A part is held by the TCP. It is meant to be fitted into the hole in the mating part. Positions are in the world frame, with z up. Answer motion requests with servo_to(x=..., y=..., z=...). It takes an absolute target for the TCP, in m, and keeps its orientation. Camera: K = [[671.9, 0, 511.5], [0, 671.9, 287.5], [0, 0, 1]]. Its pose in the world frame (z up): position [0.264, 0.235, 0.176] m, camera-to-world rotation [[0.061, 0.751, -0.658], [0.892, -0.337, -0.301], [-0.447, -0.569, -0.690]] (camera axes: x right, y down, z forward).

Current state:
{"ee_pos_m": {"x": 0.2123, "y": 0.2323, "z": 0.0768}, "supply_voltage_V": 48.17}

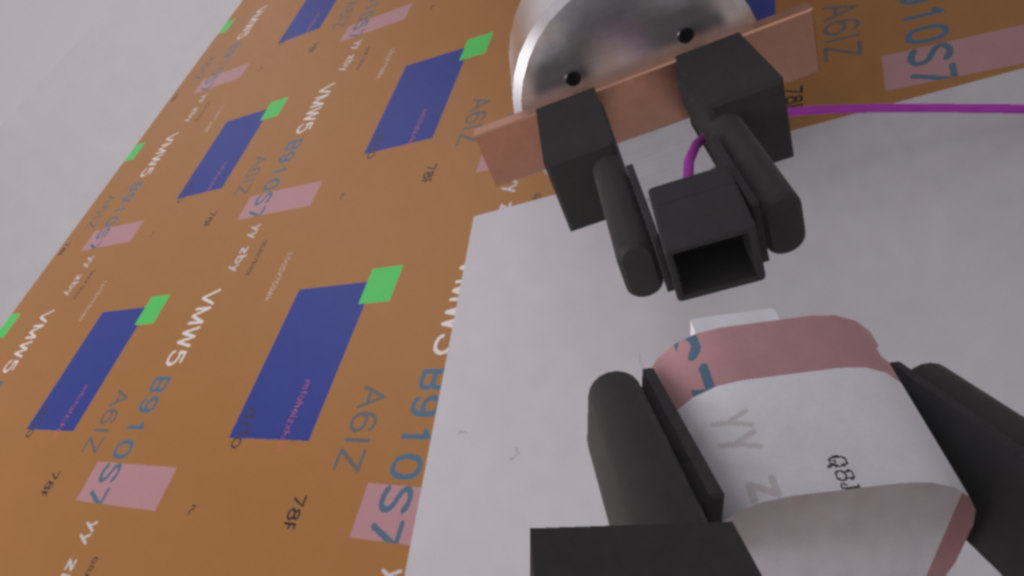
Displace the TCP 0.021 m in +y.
servo_to(x=0.2123, y=0.2533, z=0.0768)
